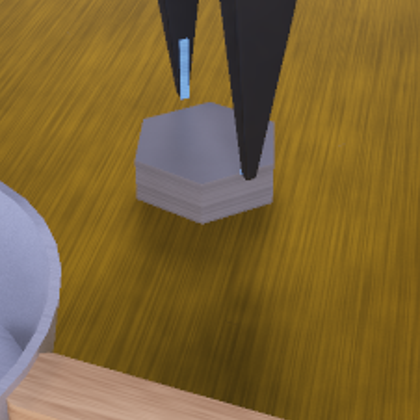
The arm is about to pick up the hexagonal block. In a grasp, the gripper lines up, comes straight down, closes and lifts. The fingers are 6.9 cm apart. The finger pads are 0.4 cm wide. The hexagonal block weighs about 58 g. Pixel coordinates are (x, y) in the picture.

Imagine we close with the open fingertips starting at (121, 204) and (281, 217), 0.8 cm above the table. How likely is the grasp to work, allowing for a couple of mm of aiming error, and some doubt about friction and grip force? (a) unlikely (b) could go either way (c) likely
a
